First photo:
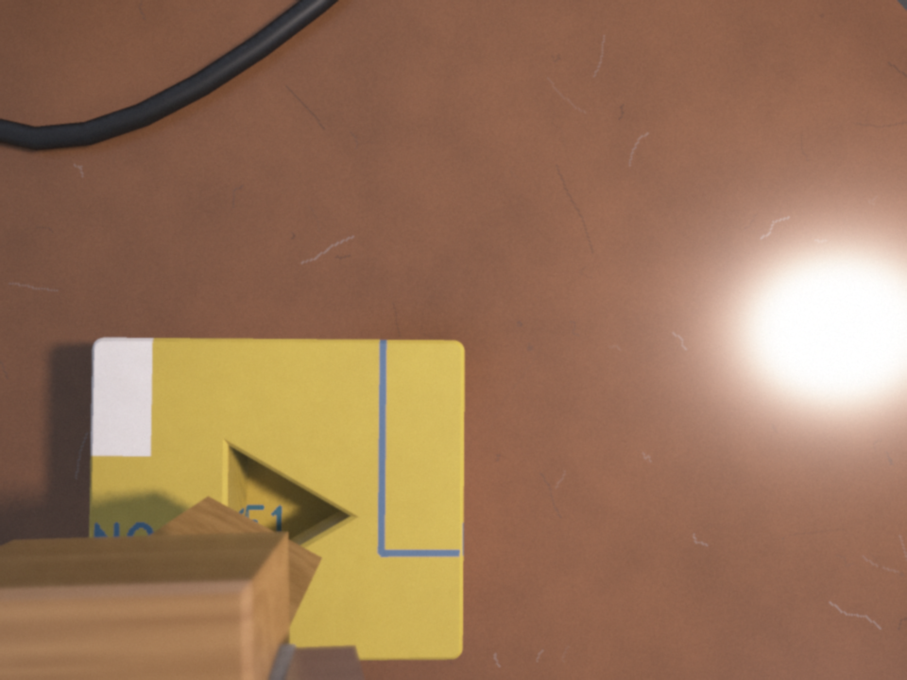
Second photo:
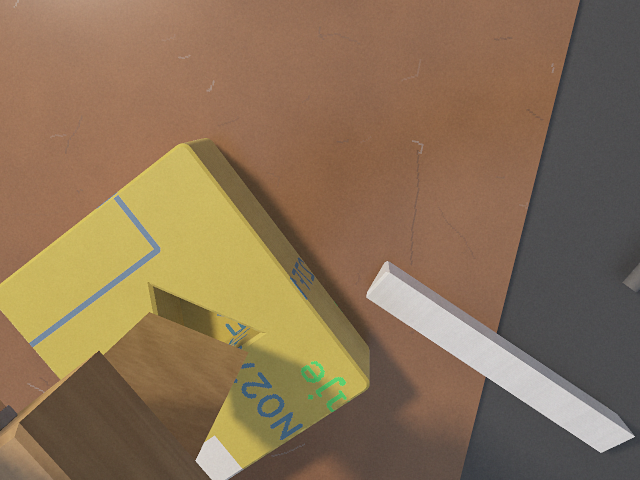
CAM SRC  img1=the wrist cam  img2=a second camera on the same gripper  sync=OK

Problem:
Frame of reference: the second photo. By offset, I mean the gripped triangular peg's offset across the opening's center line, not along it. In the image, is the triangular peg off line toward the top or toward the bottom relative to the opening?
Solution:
Toward the top
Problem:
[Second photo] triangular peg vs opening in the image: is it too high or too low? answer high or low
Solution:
high
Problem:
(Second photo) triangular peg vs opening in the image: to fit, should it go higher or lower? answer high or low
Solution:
low
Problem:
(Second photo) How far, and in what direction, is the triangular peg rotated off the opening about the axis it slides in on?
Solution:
2 degrees counterclockwise
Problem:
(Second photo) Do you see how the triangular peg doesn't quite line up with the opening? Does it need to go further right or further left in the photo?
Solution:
It needs to go further left.
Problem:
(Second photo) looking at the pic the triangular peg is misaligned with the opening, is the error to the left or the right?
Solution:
to the right
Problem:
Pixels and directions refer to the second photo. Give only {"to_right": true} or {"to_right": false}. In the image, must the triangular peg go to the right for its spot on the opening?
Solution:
{"to_right": false}
